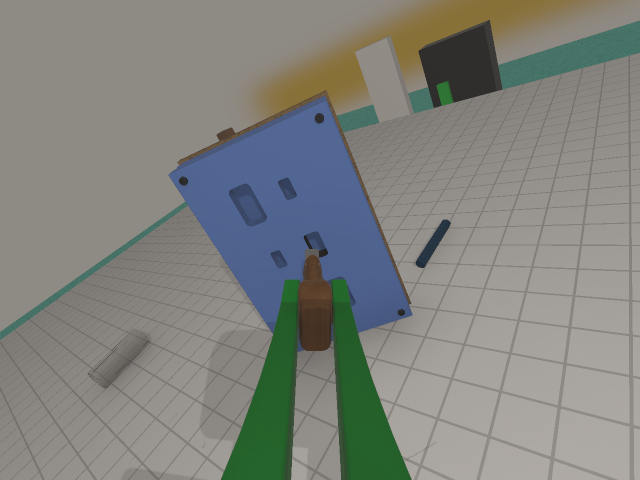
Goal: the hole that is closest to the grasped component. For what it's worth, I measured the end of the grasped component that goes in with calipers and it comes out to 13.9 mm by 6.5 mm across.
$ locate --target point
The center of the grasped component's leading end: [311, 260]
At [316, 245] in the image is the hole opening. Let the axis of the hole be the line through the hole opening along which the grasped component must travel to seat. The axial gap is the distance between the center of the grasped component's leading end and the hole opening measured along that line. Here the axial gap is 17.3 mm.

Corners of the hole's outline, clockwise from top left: [302, 236], [317, 230], [329, 254], [314, 259]
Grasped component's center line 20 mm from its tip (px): [313, 284]
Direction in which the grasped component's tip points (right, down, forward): [-0.02, -0.45, 0.89]
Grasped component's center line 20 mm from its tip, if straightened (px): [311, 285]
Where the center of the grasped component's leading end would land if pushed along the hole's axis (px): [312, 243]
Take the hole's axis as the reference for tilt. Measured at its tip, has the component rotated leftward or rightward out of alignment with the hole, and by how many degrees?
Leftward, 2°
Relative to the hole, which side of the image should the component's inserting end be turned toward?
Right
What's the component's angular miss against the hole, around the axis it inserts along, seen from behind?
24 degrees clockwise
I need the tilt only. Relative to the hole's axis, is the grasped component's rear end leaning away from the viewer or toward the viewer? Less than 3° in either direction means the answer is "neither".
neither
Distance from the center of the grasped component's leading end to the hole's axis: 2 mm
